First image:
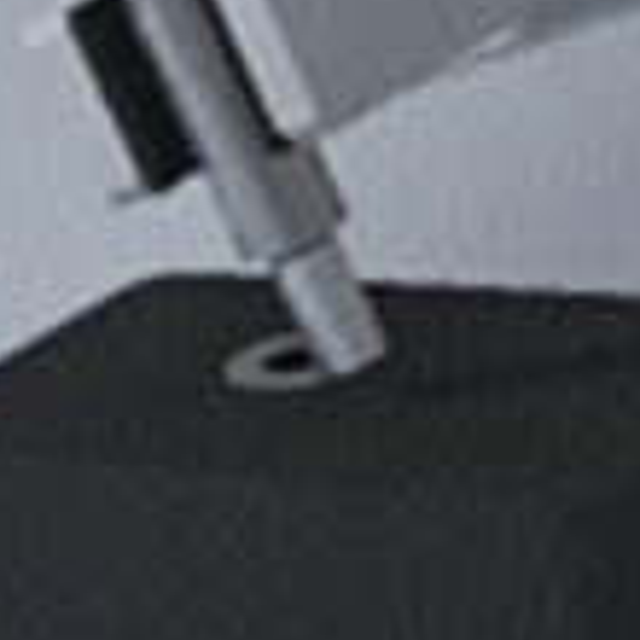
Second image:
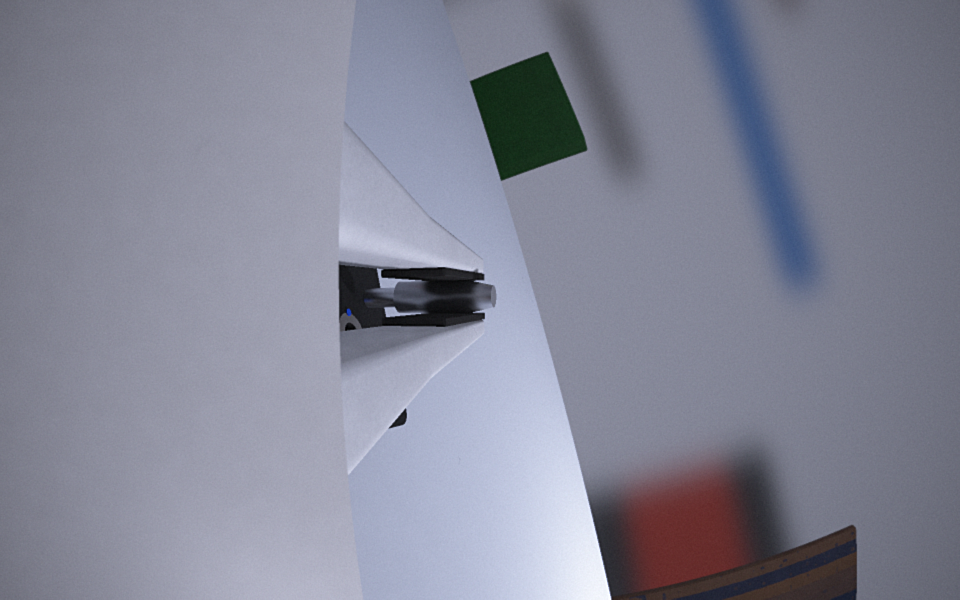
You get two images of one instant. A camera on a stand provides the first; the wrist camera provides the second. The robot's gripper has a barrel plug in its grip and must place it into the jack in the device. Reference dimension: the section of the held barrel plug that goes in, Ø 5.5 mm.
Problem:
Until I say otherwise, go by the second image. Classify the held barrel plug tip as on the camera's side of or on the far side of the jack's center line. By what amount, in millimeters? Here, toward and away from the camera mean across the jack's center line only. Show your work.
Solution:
The second image: tip at (366, 297), jack at (351, 333)
The first image: tip at (357, 370), jack at (299, 359)
Let g be the gap along the axis, d the offset away from the second image's camera, and s the offset downward in the second image
s ≈ -8.0 mm
In the second image it looks 7.1 mm out along the axis: 0.84 g + 0.54 d + 0.02 s = 7.1
In the first image it looks -1.5 mm out along the axis: 0.94 g - 0.32 d + 0.12 s = -1.5
Solving: g = 2.6 mm, d = 9.4 mm
Final answer: 9.4 mm to the far side
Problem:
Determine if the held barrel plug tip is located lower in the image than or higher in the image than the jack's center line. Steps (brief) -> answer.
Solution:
Tip at (366, 297), jack at (351, 333)
Gap along the axis ≈ 2.6 mm
Pushed straight in, it lands at (359, 300)
Its miss has a component of 28.9 px up in the image
Scale that way ≈ 3.59 px/mm
Offset = 28.9 / 3.59 = 8.1 mm
Final answer: Higher
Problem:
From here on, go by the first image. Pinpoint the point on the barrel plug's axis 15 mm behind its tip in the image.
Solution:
(274, 191)
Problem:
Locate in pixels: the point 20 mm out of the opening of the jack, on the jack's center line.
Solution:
(257, 118)
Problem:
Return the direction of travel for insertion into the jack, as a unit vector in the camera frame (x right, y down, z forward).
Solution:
[0.11, 0.94, 0.32]
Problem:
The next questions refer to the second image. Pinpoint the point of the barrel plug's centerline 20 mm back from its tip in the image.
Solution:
(430, 297)
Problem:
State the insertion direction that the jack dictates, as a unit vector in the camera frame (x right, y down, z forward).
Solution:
[-0.92, 0.29, 0.28]
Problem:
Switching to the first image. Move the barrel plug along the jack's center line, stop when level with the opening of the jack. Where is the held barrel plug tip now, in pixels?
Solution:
(363, 401)
